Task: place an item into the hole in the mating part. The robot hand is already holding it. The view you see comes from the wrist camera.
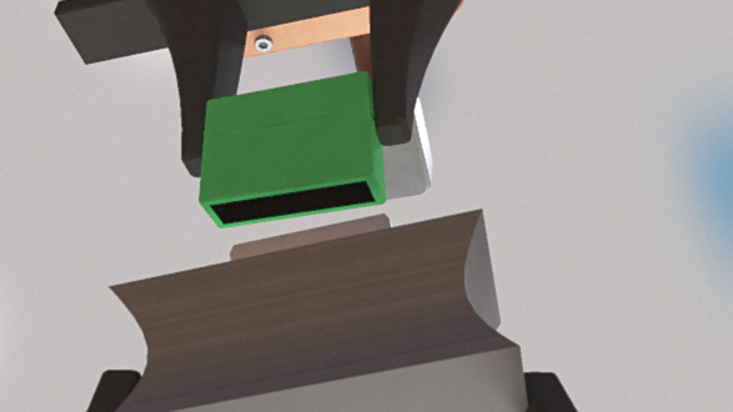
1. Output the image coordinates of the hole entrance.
[292, 203]

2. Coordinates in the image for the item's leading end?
[311, 237]

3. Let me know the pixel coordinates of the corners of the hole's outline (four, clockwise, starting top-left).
[208, 205], [365, 180], [376, 201], [223, 224]

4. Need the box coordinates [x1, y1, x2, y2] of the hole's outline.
[208, 180, 376, 224]

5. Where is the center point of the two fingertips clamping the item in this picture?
[329, 383]

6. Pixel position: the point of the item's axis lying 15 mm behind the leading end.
[321, 316]

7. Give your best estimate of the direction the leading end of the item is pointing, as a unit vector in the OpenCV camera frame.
[-0.09, -0.75, 0.66]

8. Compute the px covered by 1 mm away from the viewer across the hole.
2.7

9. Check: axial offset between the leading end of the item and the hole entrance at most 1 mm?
No

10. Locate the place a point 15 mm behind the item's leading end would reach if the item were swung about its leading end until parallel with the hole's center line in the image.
[312, 318]

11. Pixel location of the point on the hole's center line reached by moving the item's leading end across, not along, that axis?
[291, 245]

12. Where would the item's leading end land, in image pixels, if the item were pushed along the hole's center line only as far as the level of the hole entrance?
[311, 195]

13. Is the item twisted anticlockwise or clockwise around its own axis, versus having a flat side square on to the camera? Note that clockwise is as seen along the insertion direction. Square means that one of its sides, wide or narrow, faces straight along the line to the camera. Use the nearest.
Anticlockwise

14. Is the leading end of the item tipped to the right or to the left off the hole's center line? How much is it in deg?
6° left

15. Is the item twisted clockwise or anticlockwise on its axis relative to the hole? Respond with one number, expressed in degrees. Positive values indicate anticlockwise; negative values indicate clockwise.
-4

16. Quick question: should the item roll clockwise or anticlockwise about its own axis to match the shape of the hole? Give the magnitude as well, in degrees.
4° anticlockwise

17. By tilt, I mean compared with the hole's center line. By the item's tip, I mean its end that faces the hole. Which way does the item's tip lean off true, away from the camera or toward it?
Away

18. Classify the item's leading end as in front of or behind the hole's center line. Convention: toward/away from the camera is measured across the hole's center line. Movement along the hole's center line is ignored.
In front

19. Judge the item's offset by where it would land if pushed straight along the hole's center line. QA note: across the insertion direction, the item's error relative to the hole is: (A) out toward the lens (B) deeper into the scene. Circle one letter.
A

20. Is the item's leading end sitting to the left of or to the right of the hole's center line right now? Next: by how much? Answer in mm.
3.6 mm right
